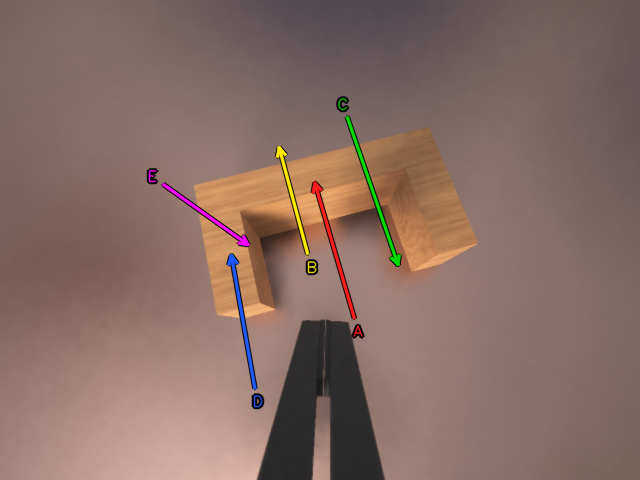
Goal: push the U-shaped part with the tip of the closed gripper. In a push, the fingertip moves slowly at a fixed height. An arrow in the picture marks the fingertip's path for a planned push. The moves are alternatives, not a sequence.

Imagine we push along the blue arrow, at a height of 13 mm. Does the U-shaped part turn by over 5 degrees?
Yes

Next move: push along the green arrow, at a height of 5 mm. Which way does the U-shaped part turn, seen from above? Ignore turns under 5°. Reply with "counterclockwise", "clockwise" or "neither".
clockwise
